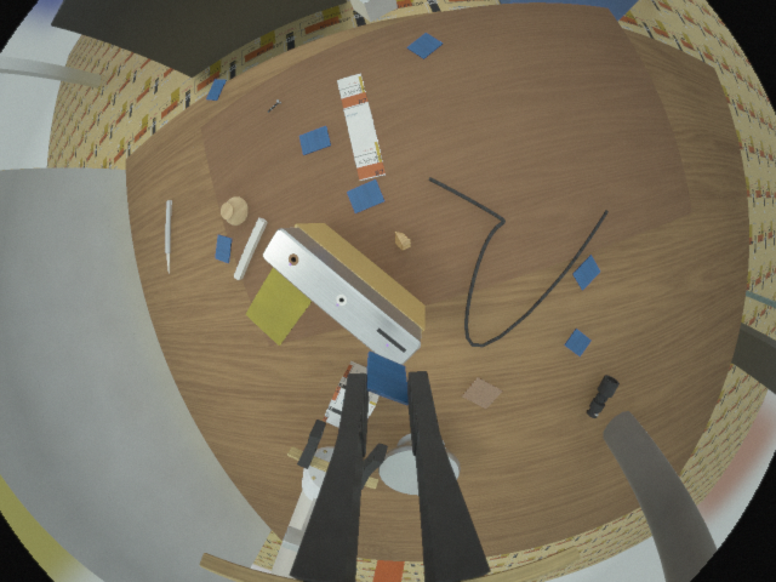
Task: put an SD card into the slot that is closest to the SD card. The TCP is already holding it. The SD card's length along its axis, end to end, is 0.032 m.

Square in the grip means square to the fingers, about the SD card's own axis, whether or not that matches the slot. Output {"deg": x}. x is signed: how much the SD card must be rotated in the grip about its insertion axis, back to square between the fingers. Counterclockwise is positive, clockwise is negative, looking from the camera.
{"deg": 31}
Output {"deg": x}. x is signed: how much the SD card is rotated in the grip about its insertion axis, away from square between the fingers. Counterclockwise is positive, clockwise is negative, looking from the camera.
{"deg": -31}
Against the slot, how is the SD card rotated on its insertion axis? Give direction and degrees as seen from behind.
Anticlockwise 10°
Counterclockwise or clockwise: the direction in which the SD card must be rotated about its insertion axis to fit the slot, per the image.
clockwise
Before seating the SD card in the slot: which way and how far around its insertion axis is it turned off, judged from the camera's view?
counterclockwise 10°
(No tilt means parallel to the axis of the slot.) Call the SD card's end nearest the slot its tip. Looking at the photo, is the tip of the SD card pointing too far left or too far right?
It's pointing too far left.
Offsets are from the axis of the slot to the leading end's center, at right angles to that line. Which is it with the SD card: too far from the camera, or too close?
Too close to the camera, 2.0 mm.
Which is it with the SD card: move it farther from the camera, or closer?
Move it farther from the camera, 2.0 mm.
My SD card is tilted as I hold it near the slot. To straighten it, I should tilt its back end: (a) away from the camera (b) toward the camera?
b
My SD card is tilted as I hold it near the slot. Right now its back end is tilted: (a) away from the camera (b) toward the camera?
a
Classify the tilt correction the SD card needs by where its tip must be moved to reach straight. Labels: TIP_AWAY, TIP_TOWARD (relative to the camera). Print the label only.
TIP_AWAY
